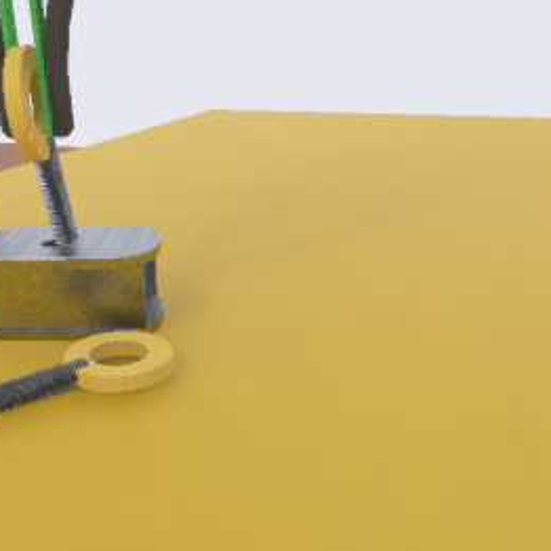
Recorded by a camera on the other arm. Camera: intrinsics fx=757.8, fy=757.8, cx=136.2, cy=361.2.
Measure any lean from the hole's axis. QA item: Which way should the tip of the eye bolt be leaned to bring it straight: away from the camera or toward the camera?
The tip should be leaned 13° toward the camera.

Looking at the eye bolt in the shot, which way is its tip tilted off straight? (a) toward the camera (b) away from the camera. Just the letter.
b

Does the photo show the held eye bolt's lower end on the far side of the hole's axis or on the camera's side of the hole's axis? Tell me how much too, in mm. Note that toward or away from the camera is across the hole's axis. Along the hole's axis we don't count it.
Can't tell exactly from this view: probably between 5.0 mm to the camera's side and 6.0 mm to the far side. I'd look again from closer, or from another side.

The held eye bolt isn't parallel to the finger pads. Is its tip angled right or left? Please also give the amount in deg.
right, 3°

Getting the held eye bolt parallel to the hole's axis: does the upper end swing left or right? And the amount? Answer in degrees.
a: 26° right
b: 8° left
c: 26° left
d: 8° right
d

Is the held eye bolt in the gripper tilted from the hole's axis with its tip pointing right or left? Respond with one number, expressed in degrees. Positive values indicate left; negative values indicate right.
-8
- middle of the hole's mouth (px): [53, 243]
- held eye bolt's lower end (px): [66, 239]
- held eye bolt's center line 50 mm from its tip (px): [26, 85]
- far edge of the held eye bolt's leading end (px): [65, 233]
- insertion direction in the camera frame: [0.06, 0.90, 0.43]
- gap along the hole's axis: 1.1 mm
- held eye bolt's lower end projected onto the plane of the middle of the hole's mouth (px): [67, 243]
